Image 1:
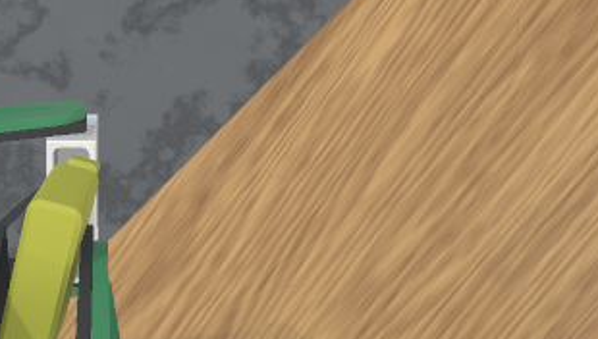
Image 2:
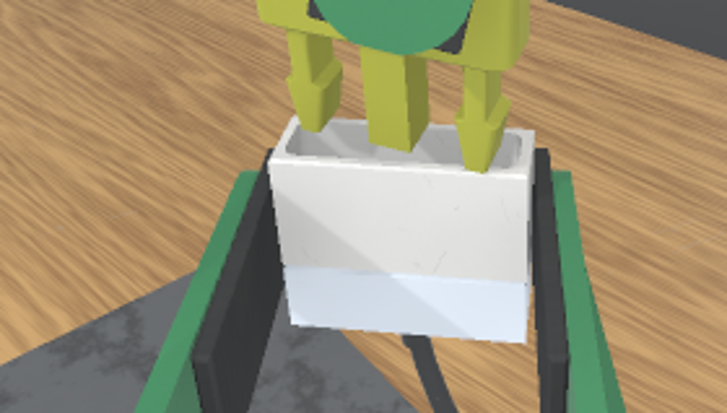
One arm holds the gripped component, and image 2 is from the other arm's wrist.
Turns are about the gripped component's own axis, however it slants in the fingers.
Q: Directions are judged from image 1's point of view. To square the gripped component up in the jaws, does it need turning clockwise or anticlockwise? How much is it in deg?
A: Anticlockwise, 13°
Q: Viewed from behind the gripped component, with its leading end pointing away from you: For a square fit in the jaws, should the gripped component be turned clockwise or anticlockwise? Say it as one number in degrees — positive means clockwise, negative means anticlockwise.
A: -13
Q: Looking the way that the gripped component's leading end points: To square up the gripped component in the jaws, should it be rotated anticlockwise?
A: Yes
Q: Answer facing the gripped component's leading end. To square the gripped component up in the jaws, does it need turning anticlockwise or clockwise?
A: Clockwise
